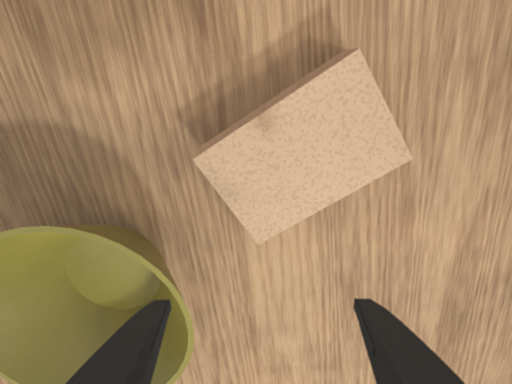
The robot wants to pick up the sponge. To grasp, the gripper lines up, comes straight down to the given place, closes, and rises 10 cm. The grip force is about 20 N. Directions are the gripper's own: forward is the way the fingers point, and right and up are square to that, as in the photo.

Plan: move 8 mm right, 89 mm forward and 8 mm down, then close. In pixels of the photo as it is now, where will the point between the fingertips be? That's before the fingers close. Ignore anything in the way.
[272, 214]

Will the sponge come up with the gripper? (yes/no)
no
